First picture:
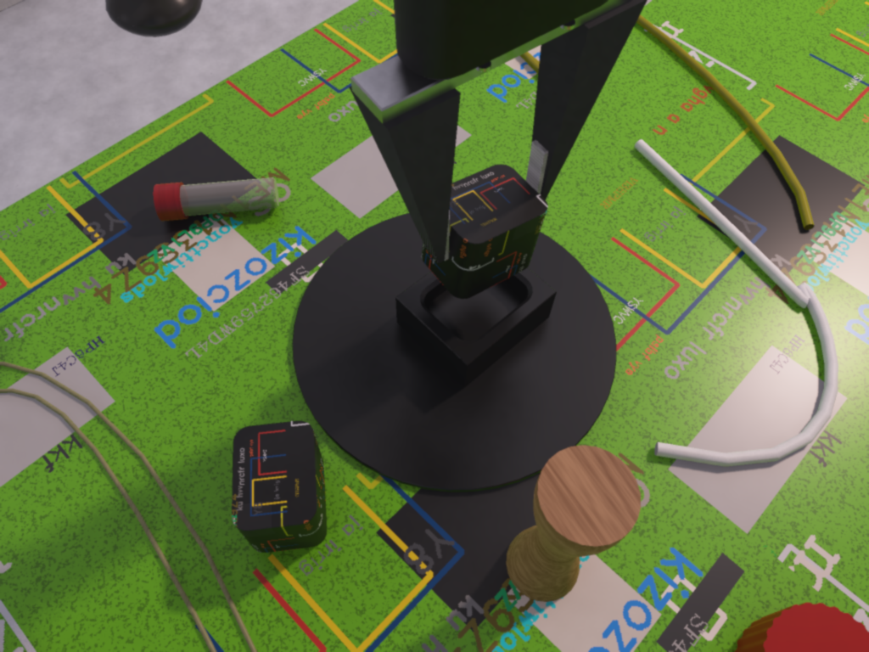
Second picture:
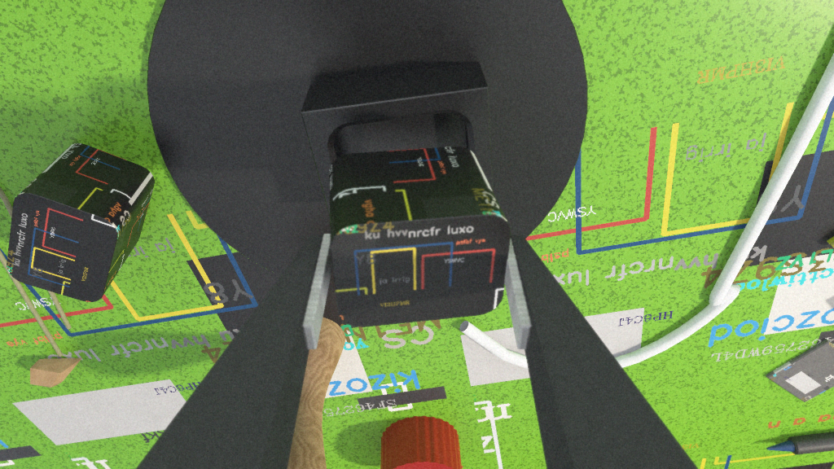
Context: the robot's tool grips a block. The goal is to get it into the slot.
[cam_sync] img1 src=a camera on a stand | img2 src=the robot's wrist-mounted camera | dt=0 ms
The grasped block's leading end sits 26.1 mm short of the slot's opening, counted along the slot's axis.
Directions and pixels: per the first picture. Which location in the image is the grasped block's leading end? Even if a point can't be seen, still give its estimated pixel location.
(475, 258)
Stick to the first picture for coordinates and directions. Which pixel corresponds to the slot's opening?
(476, 294)
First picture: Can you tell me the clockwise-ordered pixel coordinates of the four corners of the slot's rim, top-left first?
(417, 297), (484, 247), (535, 290), (467, 344)
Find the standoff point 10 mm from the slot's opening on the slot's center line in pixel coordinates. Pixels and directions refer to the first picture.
(478, 282)
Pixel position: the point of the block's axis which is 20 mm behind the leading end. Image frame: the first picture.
(482, 230)
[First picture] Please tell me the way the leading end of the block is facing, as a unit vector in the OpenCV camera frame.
[-0.11, 0.57, 0.82]
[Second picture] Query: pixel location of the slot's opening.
(404, 167)
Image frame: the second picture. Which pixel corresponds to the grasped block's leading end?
(404, 198)
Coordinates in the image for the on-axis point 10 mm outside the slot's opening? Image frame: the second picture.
(404, 182)
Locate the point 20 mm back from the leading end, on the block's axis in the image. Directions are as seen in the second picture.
(413, 235)
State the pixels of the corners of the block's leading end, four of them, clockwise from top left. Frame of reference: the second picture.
(326, 154), (478, 144), (471, 236), (337, 248)
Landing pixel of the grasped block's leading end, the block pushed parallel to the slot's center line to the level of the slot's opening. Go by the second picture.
(403, 159)
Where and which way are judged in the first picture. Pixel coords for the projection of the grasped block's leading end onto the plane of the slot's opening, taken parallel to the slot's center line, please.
(472, 289)
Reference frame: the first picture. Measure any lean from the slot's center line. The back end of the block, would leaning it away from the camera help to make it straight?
No
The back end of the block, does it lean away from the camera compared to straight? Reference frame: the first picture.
Yes
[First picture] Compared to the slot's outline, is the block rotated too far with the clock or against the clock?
with
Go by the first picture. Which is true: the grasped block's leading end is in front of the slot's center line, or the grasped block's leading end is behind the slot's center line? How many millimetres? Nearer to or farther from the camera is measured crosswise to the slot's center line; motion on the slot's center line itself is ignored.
Behind, 2 mm
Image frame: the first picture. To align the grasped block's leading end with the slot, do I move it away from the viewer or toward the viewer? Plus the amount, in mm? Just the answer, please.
Toward, 2 mm
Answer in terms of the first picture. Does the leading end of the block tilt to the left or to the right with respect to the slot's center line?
Left
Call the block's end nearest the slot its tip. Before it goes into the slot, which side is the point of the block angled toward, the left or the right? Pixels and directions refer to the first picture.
It's angled toward the left.
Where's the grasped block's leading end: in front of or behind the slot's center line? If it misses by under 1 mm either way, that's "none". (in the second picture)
In front
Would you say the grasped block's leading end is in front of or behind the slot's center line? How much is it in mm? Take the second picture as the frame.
In front, 4 mm
